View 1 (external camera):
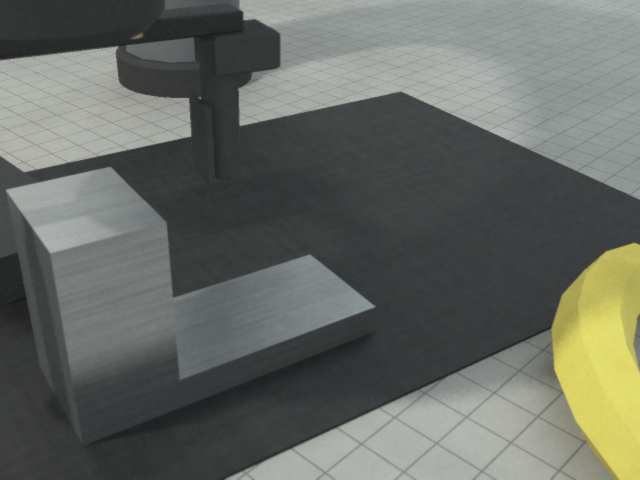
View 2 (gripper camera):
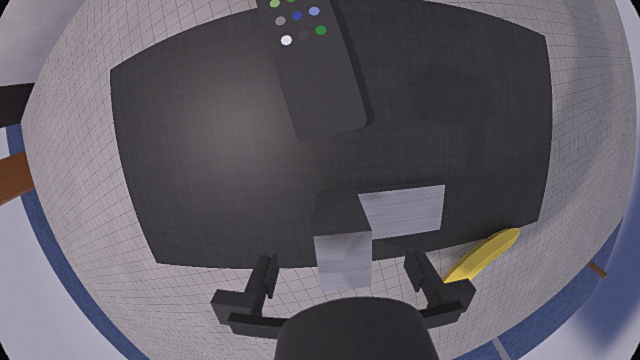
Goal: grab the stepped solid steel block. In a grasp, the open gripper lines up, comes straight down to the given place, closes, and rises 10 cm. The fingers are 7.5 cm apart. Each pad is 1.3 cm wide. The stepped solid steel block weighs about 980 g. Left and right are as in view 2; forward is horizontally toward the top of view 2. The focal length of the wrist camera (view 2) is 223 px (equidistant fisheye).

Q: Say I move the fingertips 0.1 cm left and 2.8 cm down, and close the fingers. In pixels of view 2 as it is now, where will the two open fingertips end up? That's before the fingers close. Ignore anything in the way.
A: (283, 238) and (390, 234)

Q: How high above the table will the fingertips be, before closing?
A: 3.9 cm

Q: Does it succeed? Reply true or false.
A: true

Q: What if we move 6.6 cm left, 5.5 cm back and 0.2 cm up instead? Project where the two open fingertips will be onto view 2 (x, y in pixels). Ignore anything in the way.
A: (204, 309) and (297, 319)

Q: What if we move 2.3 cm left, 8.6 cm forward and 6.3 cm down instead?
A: (257, 109) and (358, 106)

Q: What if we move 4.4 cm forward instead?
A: (271, 192) and (417, 188)
